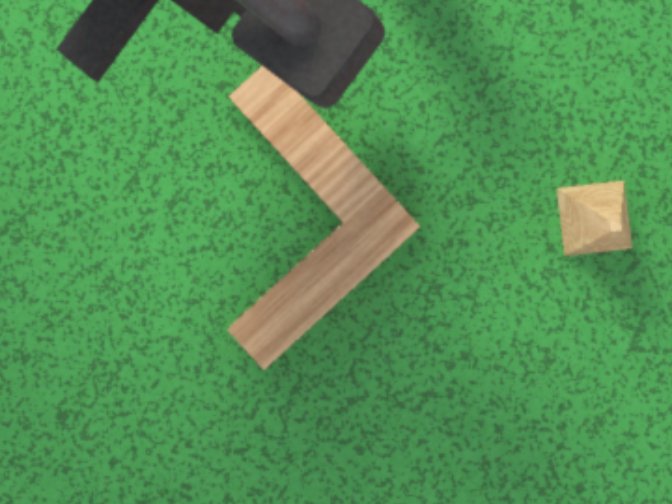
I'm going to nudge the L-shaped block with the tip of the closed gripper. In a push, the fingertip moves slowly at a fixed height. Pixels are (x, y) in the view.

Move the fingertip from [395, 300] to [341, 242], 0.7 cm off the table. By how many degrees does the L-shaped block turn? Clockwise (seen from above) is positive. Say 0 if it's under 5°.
0
